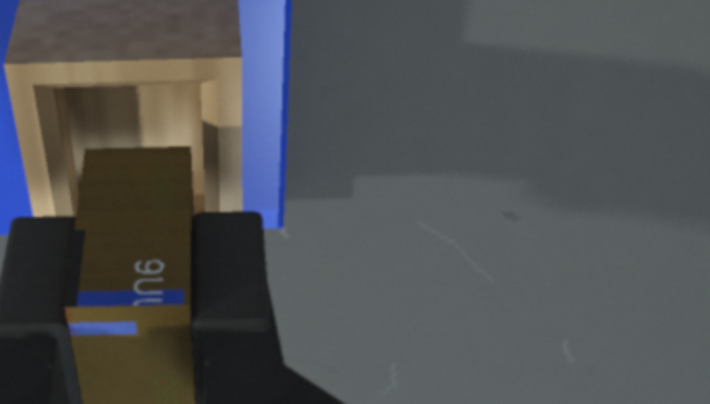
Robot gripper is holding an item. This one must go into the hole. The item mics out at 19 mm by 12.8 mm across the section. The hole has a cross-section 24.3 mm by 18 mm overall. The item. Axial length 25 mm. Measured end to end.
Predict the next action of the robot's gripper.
It's lined up and straight, so guide it straight in.
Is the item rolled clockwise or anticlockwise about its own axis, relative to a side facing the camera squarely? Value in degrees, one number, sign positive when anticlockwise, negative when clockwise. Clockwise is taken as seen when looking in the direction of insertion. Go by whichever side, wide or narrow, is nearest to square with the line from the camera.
6.3
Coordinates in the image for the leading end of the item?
[143, 204]
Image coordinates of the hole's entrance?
[133, 172]
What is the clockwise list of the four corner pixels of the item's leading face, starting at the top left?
[84, 148], [191, 145], [196, 256], [100, 258]
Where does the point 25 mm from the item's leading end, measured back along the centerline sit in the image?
[134, 362]
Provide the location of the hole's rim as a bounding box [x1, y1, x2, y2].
[51, 93, 205, 241]
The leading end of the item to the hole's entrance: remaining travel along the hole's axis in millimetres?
4.5 mm
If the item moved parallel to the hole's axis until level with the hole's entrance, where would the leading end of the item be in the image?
[144, 181]
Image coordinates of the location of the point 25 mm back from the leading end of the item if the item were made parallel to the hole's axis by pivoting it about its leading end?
[135, 361]
